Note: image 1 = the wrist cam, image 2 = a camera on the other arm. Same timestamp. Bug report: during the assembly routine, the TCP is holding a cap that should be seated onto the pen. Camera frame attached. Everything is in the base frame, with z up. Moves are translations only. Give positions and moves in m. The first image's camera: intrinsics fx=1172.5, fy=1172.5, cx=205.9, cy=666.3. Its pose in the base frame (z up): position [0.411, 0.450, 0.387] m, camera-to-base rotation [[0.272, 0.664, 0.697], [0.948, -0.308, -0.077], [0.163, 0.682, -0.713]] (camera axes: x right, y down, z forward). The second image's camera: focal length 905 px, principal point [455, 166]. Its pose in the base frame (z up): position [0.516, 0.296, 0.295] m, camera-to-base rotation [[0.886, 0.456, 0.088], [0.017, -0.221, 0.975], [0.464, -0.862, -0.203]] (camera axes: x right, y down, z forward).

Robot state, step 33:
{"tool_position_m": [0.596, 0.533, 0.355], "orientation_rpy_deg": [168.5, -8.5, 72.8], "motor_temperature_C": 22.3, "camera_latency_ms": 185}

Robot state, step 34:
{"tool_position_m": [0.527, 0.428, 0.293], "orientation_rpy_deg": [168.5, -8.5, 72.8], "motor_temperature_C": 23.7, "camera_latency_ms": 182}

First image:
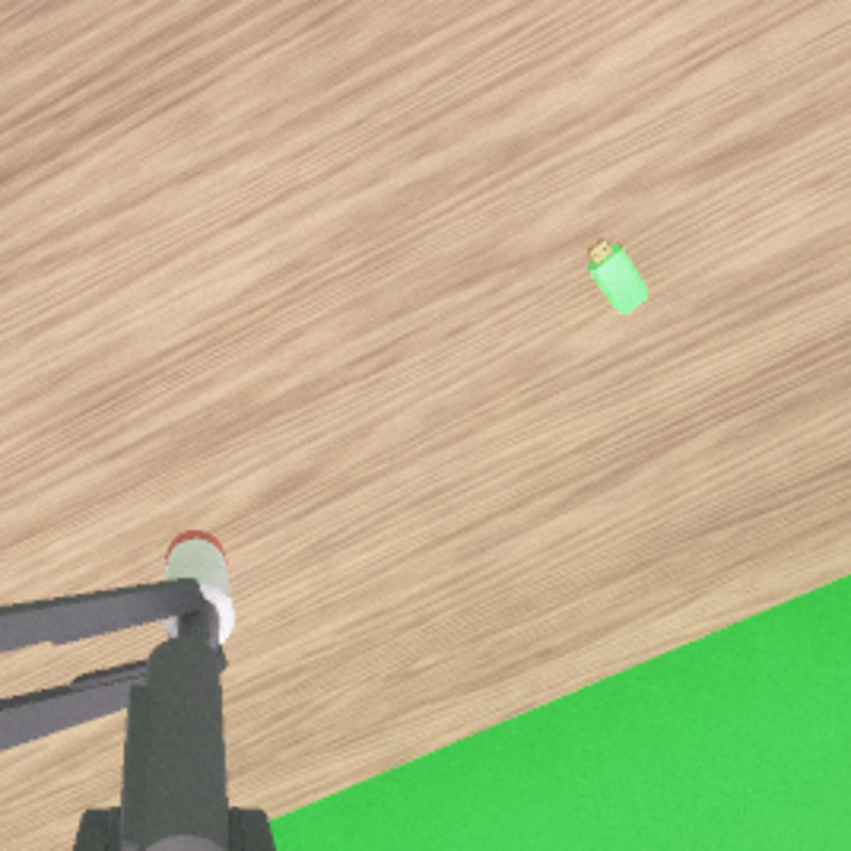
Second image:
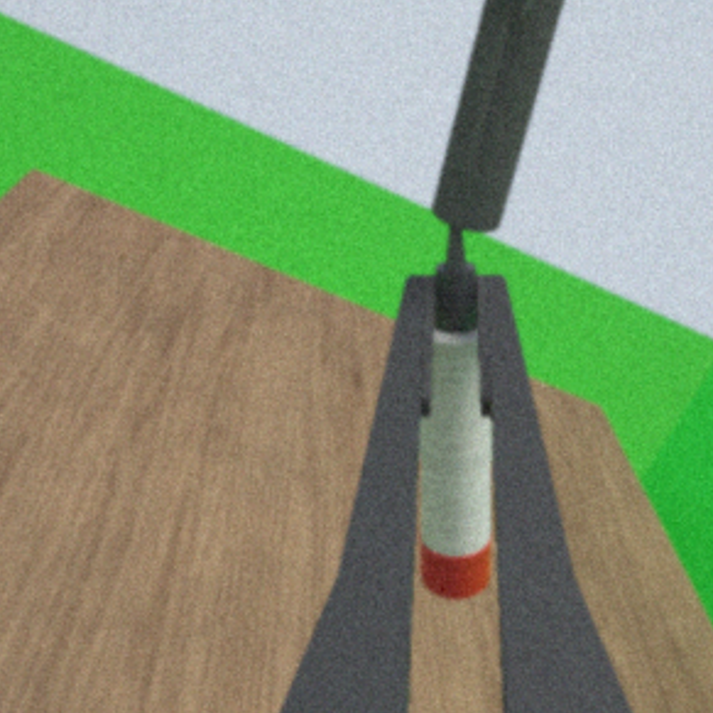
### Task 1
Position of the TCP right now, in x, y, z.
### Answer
[0.527, 0.428, 0.293]
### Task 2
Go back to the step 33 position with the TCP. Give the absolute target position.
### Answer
[0.596, 0.533, 0.355]
